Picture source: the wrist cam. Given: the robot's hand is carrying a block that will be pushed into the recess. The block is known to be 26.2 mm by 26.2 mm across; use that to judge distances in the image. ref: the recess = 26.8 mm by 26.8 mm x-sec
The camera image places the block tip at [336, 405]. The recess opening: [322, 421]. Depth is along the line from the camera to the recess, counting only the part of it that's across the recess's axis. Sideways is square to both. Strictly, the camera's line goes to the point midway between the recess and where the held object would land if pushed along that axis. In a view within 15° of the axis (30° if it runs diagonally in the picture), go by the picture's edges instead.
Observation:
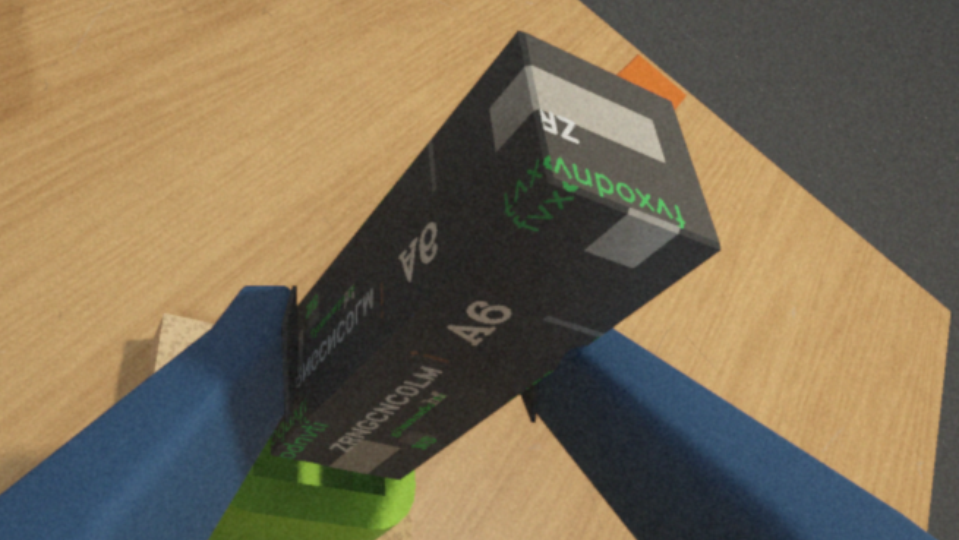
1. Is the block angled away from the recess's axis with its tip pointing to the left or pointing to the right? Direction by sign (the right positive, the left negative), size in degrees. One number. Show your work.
Tip at [336, 405]
50 mm back along its center line: [485, 262]
If it were straight, that would be at [465, 257]
The difference has a component of 19.0 px to the right
At about 6.81 px/mm, that's 19.0 / 6.81 = 2.8 mm
Its upper end leans asin(2.8 / 50) = 3° that way, so its tip points to the left
Final answer: -3

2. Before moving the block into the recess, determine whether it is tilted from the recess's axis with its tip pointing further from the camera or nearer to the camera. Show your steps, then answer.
Tip at [336, 405]
50 mm back along its center line: [485, 262]
If it were straight, that would be at [465, 257]
The difference has a component of 9.5 px further from the camera
At about 4.52 px/mm, that's 9.5 / 4.52 = 2.1 mm
Its upper end leans asin(2.1 / 50) = 2° that way, so its tip points nearer to the camera
Final answer: Nearer
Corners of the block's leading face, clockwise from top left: [279, 334], [391, 363], [396, 478], [272, 454]
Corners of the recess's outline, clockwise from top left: [261, 350], [382, 375], [385, 496], [252, 475]
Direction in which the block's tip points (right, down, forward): [-0.47, 0.52, 0.71]
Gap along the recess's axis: 7.6 mm
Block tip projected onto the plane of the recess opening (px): [322, 421]
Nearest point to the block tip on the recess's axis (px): [336, 405]
